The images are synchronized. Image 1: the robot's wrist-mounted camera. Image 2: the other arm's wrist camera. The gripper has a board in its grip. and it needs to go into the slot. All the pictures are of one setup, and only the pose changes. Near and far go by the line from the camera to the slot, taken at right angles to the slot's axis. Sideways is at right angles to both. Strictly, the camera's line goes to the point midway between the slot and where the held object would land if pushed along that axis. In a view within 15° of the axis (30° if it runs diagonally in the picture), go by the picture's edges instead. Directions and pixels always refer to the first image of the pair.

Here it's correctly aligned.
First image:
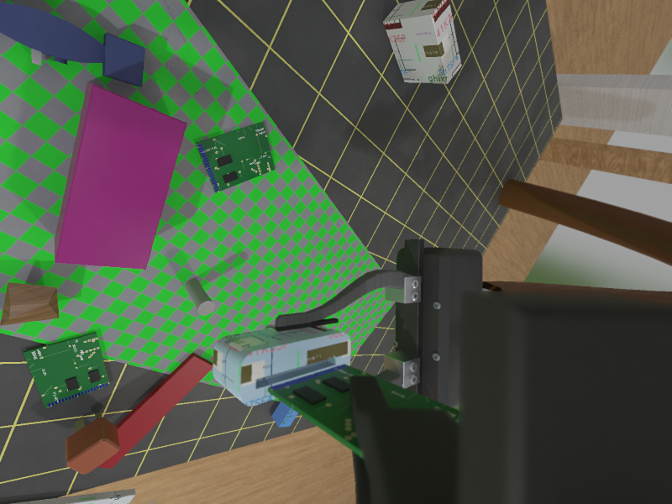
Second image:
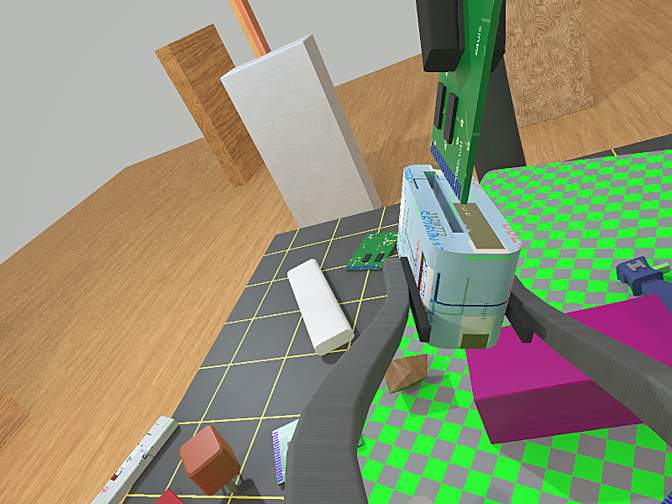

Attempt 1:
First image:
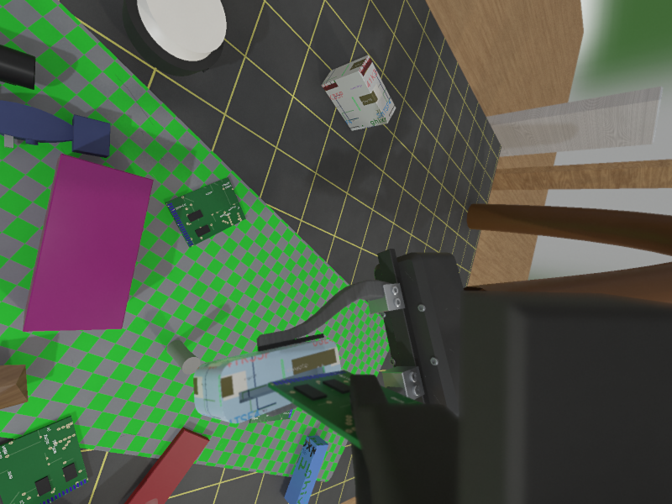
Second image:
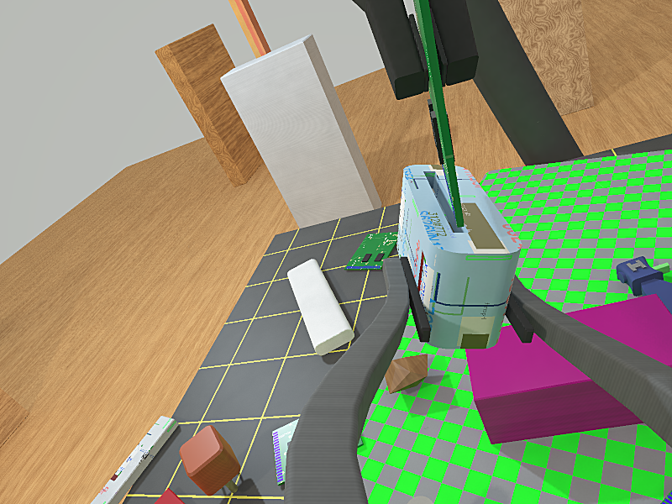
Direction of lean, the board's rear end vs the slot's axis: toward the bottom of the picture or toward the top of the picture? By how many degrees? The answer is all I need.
down, 16°

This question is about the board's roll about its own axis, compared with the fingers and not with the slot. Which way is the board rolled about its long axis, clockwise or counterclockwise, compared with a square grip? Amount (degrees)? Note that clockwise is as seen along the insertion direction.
clockwise, 7°

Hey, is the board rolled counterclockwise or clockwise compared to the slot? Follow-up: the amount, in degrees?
clockwise, 7°

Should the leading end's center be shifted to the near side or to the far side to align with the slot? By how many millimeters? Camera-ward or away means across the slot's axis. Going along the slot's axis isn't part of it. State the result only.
near side, 8 mm
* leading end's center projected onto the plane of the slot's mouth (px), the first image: (302, 377)
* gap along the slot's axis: 5 mm

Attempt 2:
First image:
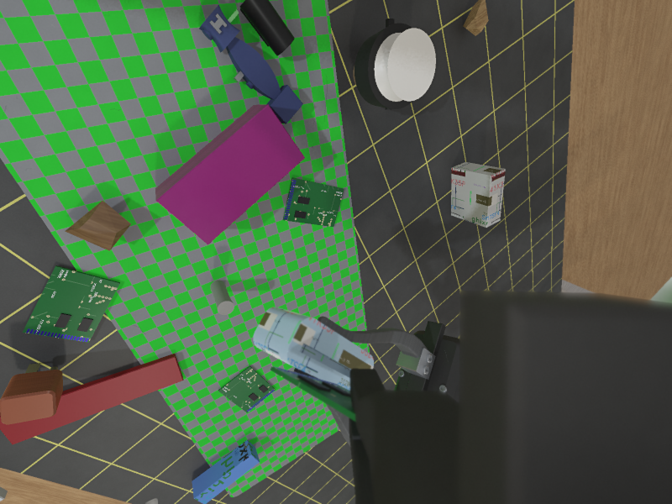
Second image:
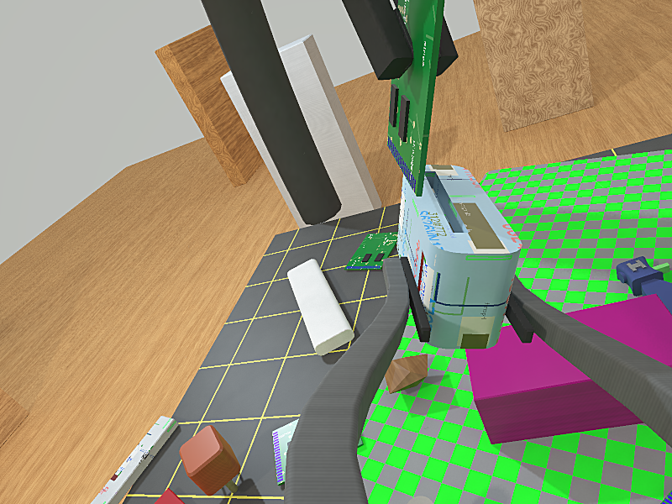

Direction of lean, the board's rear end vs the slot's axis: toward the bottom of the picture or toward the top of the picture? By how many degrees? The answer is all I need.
down, 1°

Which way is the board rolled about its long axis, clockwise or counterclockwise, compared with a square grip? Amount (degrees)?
clockwise, 26°

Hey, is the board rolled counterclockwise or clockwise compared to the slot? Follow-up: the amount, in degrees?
counterclockwise, 6°

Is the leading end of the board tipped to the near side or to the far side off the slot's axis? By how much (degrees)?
near side, 3°

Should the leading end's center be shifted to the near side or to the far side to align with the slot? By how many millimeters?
far side, 15 mm
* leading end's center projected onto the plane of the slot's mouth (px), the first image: (301, 374)
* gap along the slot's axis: 3 mm

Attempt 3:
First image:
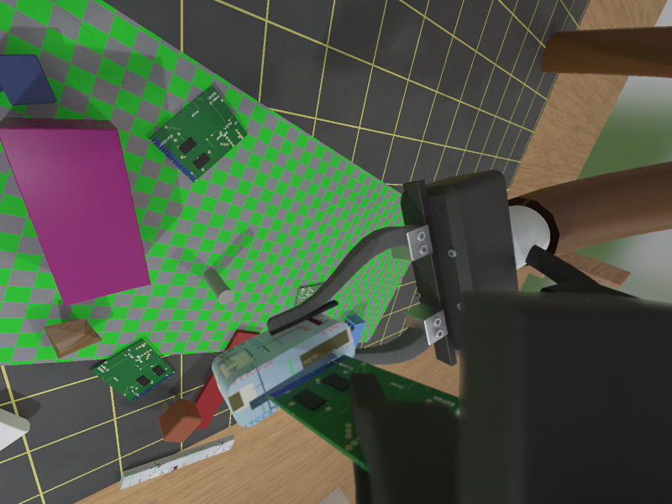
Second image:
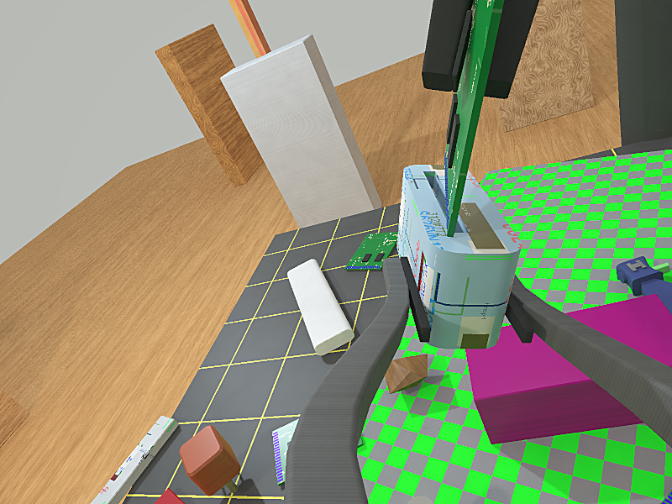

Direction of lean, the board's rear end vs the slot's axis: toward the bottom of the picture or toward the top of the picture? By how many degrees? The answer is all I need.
up, 8°

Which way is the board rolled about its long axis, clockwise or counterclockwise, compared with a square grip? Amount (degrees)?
counterclockwise, 11°

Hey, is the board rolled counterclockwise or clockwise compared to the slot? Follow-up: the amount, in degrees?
clockwise, 10°

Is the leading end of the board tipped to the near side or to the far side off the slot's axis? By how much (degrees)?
near side, 4°

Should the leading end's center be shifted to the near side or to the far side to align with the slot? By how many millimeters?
near side, 2 mm
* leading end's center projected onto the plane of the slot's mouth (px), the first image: (306, 371)
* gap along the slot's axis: 3 mm
